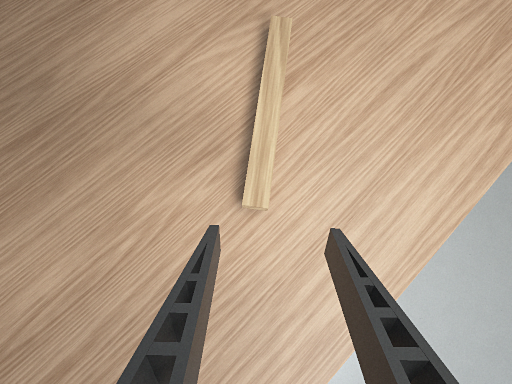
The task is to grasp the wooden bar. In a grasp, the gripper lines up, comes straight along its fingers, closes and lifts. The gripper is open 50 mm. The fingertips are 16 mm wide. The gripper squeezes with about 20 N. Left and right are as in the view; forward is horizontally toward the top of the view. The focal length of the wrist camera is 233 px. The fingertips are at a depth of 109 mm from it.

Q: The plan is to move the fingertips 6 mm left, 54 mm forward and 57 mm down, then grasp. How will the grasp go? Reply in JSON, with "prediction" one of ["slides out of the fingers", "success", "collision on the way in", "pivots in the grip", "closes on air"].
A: {"prediction": "success"}

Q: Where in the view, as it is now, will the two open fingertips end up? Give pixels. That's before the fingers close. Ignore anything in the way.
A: (224, 169) and (290, 170)

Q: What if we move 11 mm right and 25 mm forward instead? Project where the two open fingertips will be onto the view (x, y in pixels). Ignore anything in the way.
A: (244, 186) and (345, 188)

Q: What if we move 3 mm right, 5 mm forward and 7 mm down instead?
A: (228, 228) and (327, 230)

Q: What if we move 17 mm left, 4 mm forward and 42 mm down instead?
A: (203, 235) and (280, 237)
